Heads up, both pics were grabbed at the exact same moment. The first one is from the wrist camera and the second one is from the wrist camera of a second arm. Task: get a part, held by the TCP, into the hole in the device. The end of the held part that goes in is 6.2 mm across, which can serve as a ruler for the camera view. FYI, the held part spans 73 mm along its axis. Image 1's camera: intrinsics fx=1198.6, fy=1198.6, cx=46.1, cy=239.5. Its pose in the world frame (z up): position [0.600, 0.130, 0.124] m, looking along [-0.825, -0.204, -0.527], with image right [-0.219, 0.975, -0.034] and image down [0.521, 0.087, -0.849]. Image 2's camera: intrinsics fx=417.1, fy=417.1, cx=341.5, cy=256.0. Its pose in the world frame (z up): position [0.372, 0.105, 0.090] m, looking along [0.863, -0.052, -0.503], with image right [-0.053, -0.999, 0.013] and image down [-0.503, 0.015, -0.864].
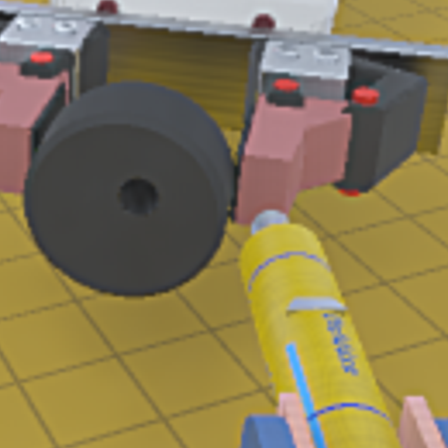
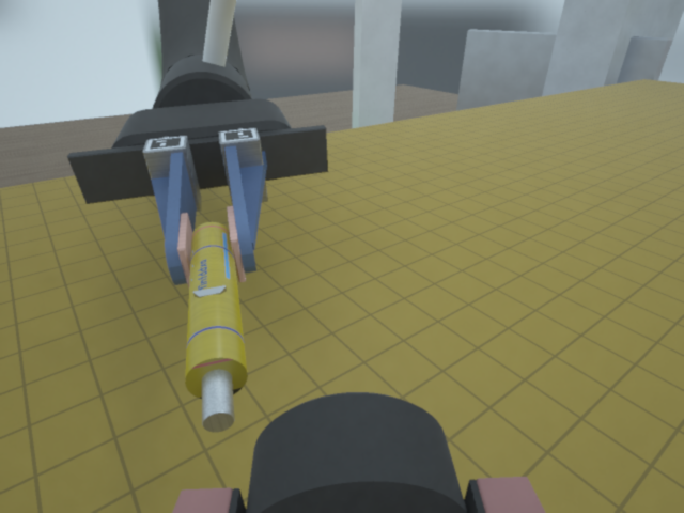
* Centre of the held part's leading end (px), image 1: (269, 226)
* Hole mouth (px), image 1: (138, 196)
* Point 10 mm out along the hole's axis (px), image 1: (129, 223)
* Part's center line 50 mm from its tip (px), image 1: (332, 411)
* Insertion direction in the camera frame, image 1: [0.22, -0.47, 0.86]
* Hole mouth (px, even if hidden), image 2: (335, 439)
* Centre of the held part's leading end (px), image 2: (218, 422)
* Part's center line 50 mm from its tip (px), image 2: (213, 277)
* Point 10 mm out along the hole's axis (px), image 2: (333, 395)
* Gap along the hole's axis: 0.0051 m
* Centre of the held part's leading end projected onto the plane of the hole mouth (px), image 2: (213, 447)
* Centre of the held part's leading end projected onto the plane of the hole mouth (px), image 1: (271, 212)
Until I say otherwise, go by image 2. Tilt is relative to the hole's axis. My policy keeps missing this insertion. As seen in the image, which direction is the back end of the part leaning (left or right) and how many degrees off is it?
Left, 12 degrees
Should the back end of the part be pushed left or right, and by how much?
Right, 12°
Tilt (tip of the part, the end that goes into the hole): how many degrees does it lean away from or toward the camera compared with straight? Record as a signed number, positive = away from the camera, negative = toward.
-2°
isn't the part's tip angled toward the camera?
yes
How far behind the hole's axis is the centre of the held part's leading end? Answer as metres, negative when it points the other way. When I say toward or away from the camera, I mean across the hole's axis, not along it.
0.0036
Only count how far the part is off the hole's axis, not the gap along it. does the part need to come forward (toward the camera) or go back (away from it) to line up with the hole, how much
forward, 3.6 mm
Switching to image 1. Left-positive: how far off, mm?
-22.5 mm
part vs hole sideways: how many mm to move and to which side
22.5 mm, left
